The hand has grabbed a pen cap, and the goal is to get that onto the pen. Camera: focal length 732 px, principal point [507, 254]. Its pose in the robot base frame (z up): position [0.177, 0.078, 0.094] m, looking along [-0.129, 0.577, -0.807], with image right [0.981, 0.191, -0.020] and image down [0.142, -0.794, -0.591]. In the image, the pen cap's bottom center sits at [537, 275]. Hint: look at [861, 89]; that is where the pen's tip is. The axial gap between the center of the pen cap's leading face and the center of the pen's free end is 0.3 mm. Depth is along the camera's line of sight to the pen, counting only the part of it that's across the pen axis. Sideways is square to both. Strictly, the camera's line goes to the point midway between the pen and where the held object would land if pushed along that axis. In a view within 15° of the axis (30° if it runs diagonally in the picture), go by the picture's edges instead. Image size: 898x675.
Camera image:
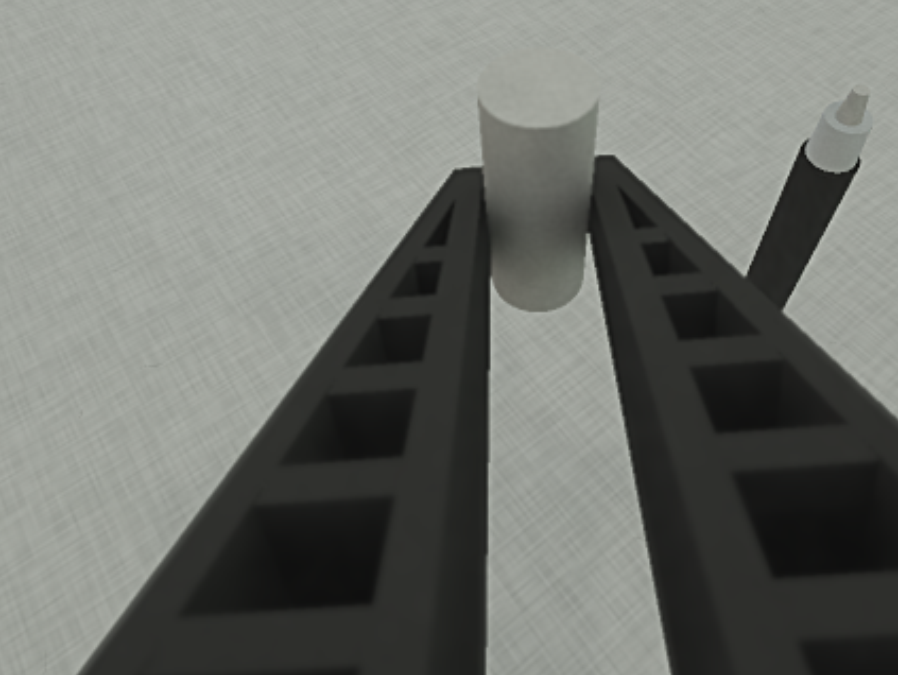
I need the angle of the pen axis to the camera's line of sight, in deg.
53 degrees
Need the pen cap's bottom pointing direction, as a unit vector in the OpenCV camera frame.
[0.03, 0.61, 0.79]
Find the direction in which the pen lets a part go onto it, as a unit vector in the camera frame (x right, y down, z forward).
[0.02, 0.59, 0.81]
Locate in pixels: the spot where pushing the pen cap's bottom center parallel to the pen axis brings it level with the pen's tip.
[537, 276]
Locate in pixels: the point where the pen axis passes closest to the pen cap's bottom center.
[862, 88]
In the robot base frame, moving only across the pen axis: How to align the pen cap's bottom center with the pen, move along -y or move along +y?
+y
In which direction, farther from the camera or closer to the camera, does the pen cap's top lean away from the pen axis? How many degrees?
Farther, 1 degree
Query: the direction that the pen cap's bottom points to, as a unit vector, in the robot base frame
[0.01, -0.02, -1.00]
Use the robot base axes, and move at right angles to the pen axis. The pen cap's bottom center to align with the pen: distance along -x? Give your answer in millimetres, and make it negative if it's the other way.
-50.6
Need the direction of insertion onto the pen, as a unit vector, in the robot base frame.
[0.00, 0.00, -1.00]
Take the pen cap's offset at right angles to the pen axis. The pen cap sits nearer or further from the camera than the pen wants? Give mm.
Nearer, 58.9 mm.
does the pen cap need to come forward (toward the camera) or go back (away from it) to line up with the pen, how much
back, 58.9 mm
